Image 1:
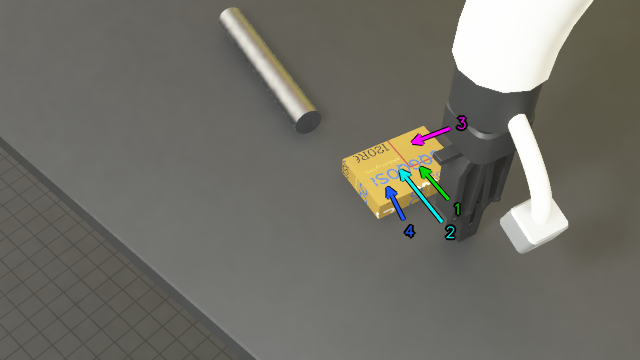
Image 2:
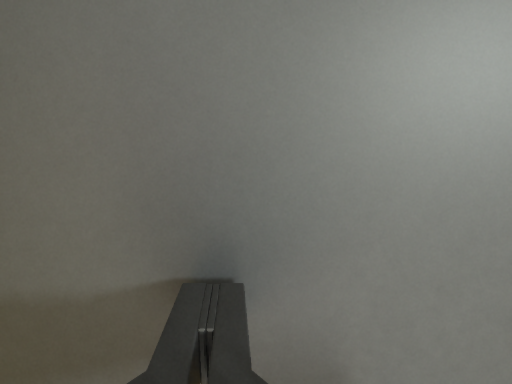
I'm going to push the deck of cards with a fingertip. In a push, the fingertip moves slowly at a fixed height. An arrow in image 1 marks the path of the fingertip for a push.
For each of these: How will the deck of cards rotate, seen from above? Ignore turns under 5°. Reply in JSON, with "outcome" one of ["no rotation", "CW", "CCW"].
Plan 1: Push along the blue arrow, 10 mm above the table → {"outcome": "CW"}
